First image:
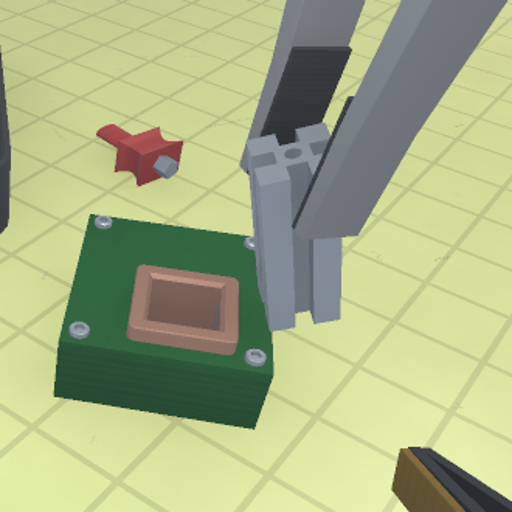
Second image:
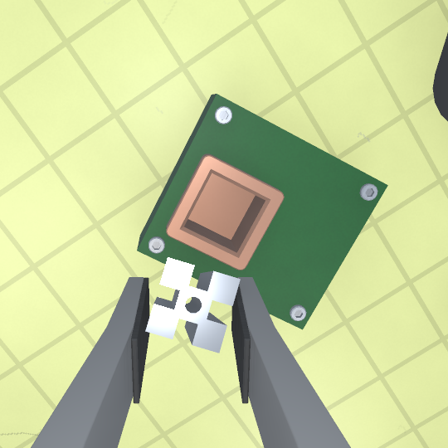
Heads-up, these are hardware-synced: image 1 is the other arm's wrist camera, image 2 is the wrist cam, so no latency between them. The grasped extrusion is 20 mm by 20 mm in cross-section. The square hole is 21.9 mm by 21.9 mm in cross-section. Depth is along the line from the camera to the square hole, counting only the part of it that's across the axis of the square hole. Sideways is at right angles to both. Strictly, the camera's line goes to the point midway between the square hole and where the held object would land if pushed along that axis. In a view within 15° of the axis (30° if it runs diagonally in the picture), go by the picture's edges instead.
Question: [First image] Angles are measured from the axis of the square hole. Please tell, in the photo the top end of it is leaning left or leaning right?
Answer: left
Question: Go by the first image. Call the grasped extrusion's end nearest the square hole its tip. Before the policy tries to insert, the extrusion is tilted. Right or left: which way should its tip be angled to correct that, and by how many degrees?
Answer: Left, 15 degrees
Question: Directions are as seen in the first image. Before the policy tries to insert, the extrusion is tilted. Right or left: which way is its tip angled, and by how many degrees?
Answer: Right, 15 degrees
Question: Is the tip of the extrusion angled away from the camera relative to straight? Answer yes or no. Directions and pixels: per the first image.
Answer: yes
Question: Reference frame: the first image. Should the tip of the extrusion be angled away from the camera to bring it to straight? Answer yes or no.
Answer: no
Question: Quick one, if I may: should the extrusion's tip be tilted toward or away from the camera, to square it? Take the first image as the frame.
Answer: Toward
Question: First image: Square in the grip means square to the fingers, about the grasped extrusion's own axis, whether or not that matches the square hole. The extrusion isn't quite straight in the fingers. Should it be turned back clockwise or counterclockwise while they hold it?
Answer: It should be turned back counterclockwise, 17 degrees.
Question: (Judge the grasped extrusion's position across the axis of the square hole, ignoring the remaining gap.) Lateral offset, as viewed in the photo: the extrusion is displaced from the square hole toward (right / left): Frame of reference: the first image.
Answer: Right
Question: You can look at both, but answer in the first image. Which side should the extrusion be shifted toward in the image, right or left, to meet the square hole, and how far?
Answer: Left, 32 mm
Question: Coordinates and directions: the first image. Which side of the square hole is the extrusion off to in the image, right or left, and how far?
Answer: Right, 32 mm
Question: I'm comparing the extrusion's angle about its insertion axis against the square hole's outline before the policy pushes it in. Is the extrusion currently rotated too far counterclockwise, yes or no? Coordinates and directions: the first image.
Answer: Yes.
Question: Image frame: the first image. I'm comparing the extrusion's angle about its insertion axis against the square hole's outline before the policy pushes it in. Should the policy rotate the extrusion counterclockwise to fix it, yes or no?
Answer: No.
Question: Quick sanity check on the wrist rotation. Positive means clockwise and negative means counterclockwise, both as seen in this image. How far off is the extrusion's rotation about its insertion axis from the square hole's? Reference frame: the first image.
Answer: -10°
